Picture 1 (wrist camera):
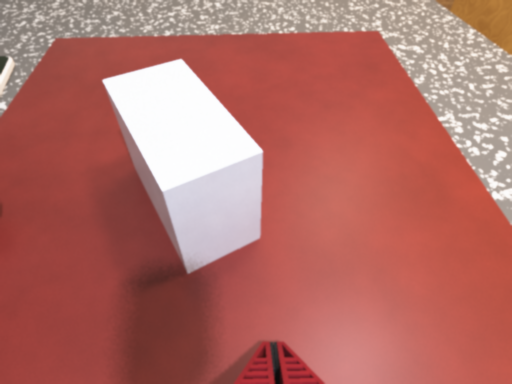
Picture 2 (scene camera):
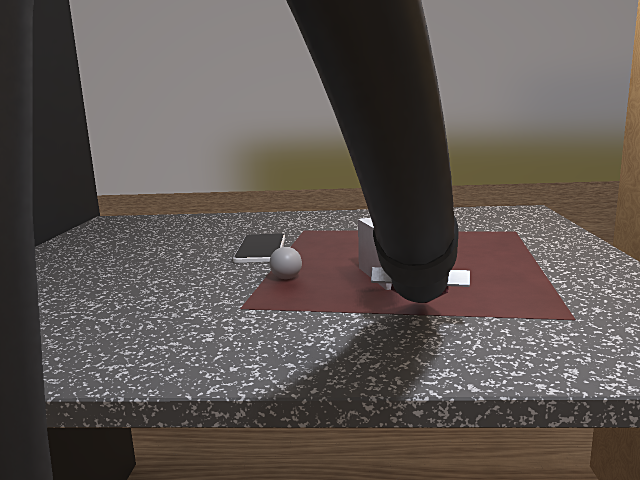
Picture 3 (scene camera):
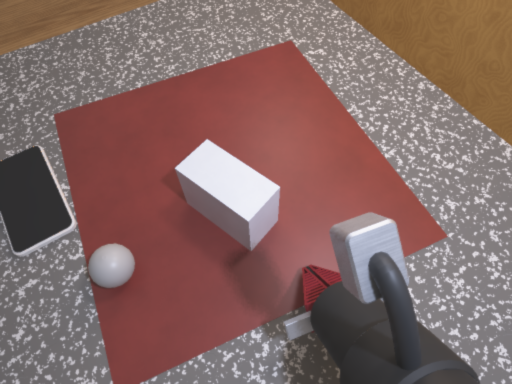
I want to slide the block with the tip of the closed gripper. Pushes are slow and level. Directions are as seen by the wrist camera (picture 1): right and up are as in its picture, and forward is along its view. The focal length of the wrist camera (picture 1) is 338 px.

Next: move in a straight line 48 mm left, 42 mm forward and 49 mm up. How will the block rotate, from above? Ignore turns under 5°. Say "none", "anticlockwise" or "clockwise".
clockwise
